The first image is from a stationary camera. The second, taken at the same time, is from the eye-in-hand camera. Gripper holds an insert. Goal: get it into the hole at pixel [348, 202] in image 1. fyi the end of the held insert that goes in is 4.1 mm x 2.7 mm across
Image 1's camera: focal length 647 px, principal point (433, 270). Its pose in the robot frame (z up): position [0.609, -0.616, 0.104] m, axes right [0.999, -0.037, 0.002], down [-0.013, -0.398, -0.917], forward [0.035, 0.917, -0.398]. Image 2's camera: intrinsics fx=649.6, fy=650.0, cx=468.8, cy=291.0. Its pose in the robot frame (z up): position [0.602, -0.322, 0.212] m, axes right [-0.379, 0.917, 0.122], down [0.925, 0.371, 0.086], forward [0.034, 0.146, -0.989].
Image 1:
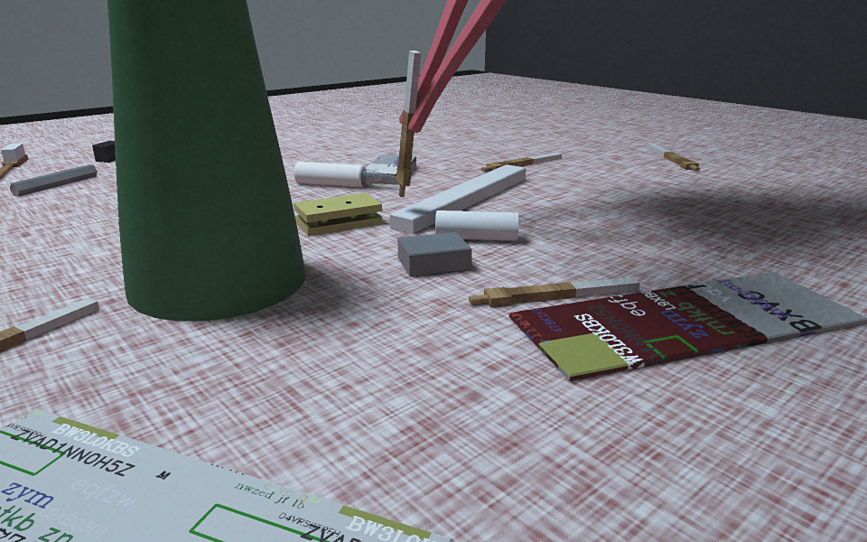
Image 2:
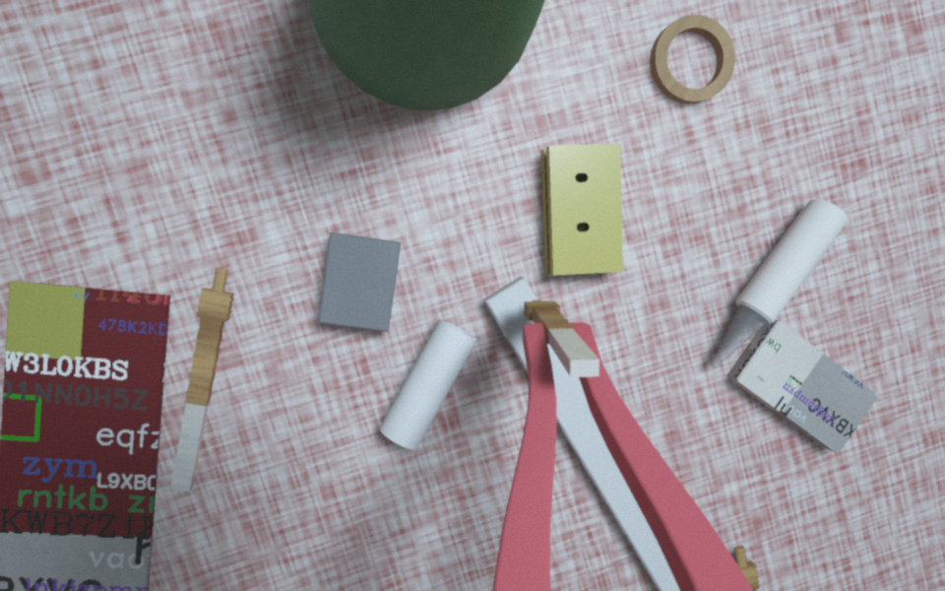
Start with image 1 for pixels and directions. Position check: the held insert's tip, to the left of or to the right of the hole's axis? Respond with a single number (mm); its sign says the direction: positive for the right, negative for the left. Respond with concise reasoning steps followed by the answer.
Tip at (401, 196), hole at (348, 202)
Gap along the axis ≈ 5.5 mm
Pushed straight in, it lands at (401, 205)
Its miss has a component of 53.2 px to the right
Scale that way ≈ 1.78 px/mm
Offset = 53.2 / 1.78 = 29.9 mm
=> 29.9
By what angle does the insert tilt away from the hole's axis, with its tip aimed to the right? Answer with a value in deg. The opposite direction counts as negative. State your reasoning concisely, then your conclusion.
Tip at (401, 196)
50 mm back along its center line: (410, 106)
If it were straight, that would be at (400, 104)
The difference has a component of 9.8 px to the right
At about 1.9 px/mm, that's 9.8 / 1.9 = 5.2 mm
Its rear end leans asin(5.2 / 50) = 6° that way, so its tip points to the left
=> -6
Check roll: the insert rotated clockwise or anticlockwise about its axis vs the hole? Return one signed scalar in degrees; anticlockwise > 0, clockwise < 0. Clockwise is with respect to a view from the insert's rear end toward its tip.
-1
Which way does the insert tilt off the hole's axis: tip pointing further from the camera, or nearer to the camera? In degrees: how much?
Further, 3°
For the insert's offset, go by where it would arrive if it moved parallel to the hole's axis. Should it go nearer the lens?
No
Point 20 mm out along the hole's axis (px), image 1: (346, 168)
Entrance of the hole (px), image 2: (582, 227)
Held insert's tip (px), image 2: (536, 303)
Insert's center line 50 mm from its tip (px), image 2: (562, 338)
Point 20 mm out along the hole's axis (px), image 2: (601, 226)
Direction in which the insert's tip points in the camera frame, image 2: [-0.03, -0.16, 0.99]
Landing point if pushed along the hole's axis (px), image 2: (532, 301)
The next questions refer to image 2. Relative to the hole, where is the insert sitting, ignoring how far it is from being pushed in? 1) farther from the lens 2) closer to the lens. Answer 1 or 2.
2
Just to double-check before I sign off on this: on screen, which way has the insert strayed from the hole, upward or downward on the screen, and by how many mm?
Downward, 28.3 mm
